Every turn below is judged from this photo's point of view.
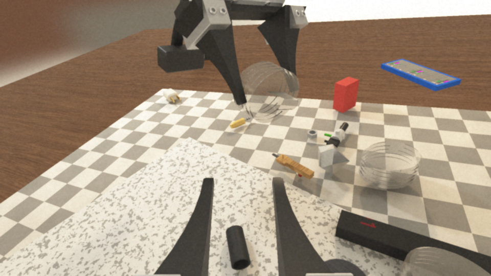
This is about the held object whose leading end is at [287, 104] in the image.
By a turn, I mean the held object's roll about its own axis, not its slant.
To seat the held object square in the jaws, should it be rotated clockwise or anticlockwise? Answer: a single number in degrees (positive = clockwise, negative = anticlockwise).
-11.5
